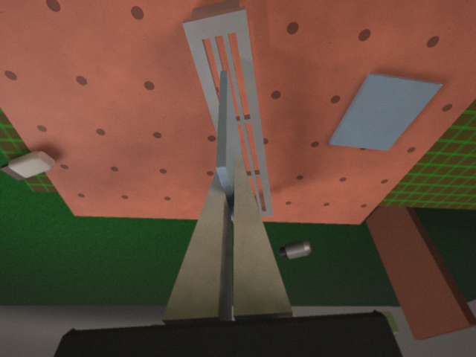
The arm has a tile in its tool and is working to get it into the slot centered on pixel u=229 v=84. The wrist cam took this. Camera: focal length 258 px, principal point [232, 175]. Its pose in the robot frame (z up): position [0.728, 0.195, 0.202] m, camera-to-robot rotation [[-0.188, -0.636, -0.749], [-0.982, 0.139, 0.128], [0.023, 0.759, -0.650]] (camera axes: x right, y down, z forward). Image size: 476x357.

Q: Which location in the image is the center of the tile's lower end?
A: [232, 114]
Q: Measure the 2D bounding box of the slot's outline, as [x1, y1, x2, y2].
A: [214, 35, 240, 121]
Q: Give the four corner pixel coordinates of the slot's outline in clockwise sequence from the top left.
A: [214, 36], [222, 35], [240, 120], [234, 121]
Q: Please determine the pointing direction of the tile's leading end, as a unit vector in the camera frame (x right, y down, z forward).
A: [-0.01, -0.77, 0.63]
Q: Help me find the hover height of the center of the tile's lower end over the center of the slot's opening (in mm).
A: 19.5 mm
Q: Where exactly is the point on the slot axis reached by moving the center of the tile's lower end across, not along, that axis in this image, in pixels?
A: [229, 99]
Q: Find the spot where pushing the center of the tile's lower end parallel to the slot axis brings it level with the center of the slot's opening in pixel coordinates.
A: [231, 98]
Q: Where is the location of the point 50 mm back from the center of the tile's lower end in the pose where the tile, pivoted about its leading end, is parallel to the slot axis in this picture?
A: [234, 166]
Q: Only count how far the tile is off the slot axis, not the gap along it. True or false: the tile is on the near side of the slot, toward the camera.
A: False
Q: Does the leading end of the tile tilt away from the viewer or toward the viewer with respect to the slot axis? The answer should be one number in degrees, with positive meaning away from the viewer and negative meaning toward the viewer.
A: -1.4
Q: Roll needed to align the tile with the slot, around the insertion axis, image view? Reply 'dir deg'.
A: ccw 2.0
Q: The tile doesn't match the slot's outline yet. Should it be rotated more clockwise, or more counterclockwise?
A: It should be rotated more counterclockwise.
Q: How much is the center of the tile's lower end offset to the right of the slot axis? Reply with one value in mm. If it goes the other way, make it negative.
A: 1.5
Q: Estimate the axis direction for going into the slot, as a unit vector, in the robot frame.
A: [0.00, 0.00, -1.00]
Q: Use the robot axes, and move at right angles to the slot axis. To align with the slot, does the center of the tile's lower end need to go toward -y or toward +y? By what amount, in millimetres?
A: -y, 0.5 mm
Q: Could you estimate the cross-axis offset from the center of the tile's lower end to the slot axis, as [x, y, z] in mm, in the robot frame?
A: [11.9, -0.5, 0.0]
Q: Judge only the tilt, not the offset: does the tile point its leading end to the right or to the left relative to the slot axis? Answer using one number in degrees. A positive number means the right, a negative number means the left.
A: 1.0
